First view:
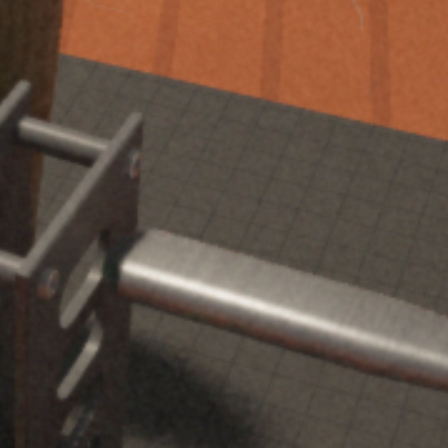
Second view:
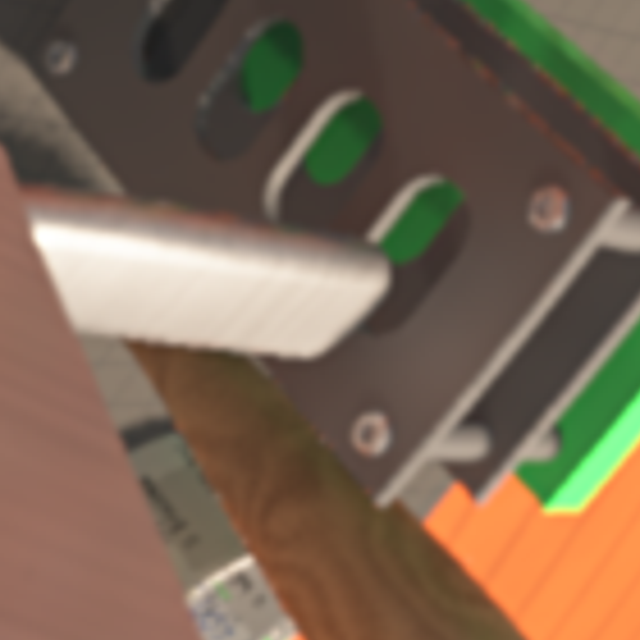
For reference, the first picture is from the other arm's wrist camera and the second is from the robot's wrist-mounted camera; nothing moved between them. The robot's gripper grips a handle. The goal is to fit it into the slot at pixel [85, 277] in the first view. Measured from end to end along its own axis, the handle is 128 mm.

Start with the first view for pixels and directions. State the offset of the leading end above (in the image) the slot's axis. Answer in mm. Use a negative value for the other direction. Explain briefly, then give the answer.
Leading end at (113, 256), slot at (85, 277)
Gap along the axis ≈ 1.7 mm
Pushed straight in, it lands at (103, 253)
Its miss has a component of 28.5 px up in the image
Scale that way ≈ 6.47 px/mm
Offset = 28.5 / 6.47 = 4.4 mm
=> 4.4

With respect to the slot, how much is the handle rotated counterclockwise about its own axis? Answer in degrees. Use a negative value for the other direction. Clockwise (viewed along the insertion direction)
-7

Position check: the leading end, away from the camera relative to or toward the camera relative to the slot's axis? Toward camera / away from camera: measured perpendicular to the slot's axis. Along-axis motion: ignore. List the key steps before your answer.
The first view: leading end at (113, 256), slot at (85, 277)
The second view: leading end at (357, 300), slot at (404, 256)
Let g be the gap along the axis, d the offset away from the first view's camera, and s the offset downward in the first view
s ≈ -4.4 mm
In the first view it looks 3.1 mm out along the axis: 0.96 g + 0.29 d = 3.1
In the second view it looks 4.0 mm out along the axis: 0.58 g + 0.78 d + 0.22 s = 4.0
Solving: g = 1.7 mm, d = 5.1 mm
=> away

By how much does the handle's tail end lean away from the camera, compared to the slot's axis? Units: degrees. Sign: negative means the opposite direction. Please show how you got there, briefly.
If it were straight, the handle would be seen about 74° from end-on
It's seen about 74° from end-on
Its tail end leans 74 - 74 = 0°
=> 0

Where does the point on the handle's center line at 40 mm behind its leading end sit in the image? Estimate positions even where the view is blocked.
(361, 330)

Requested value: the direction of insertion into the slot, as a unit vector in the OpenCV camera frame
[-0.91, -0.30, 0.30]

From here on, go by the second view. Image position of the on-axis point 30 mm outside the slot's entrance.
(223, 222)

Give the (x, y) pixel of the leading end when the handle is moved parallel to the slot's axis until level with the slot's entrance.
(367, 302)

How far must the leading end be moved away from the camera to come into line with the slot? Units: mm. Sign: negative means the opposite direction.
-3.8

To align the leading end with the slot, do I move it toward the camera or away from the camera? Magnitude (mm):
toward, 3.8 mm
